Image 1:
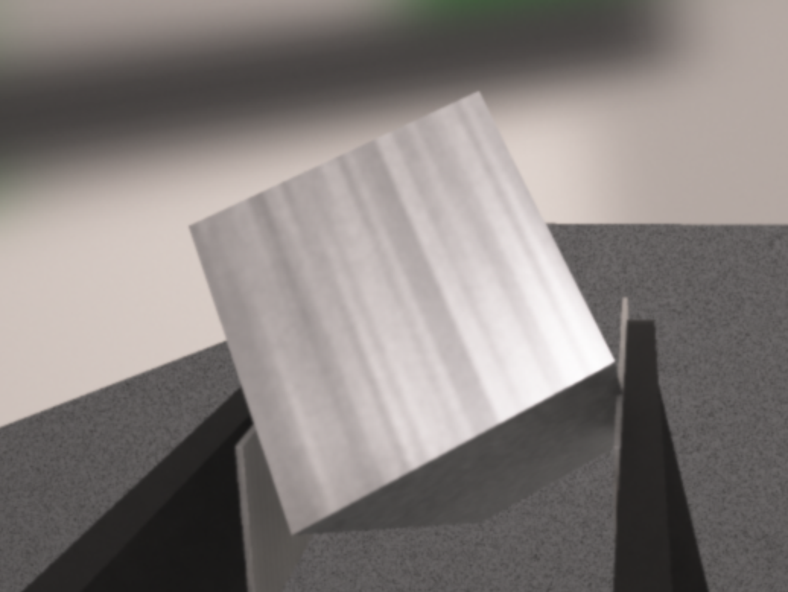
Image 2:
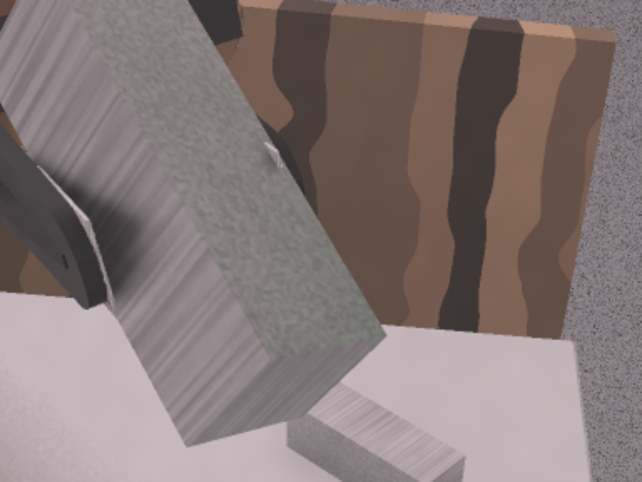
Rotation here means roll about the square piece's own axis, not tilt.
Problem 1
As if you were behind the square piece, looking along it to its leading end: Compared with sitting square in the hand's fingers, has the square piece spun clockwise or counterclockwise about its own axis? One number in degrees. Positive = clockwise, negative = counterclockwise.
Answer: -27.8

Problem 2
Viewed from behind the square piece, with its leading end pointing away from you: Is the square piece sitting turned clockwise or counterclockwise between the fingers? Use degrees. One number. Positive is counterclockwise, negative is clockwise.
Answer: 27.8

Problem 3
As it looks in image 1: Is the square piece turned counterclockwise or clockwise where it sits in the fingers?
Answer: counterclockwise

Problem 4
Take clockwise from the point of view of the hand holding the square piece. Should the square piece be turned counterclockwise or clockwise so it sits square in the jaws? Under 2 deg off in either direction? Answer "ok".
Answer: clockwise
